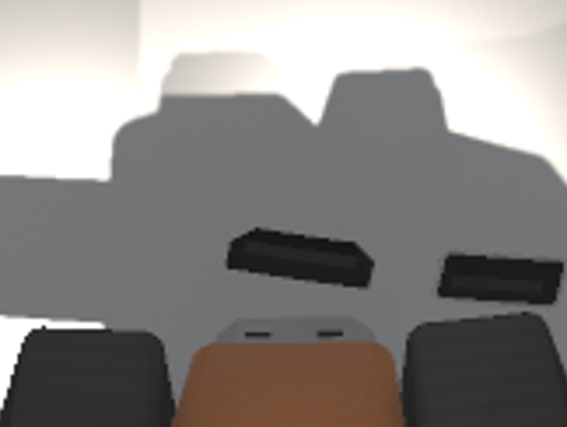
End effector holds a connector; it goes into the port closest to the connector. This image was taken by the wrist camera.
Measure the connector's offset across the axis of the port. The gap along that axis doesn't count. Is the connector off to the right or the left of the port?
It's off to the left.
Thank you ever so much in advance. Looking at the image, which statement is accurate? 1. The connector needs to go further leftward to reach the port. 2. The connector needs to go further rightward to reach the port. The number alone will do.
2
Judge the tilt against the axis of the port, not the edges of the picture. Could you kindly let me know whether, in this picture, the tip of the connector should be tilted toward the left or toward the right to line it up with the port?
The tip should be tilted toward the left.
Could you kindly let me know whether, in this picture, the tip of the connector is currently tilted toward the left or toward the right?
The tip is tilted toward the right.
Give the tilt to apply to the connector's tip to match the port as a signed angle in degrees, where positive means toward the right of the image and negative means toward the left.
-2°
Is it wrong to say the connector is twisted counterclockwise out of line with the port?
No
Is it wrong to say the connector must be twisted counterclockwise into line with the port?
Yes
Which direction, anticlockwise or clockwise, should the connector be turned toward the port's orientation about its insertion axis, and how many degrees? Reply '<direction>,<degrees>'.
clockwise,12
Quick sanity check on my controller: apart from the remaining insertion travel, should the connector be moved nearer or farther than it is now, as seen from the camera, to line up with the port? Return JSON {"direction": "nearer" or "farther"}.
{"direction": "nearer"}
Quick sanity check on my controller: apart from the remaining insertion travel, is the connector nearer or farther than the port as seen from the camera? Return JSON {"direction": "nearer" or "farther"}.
{"direction": "farther"}
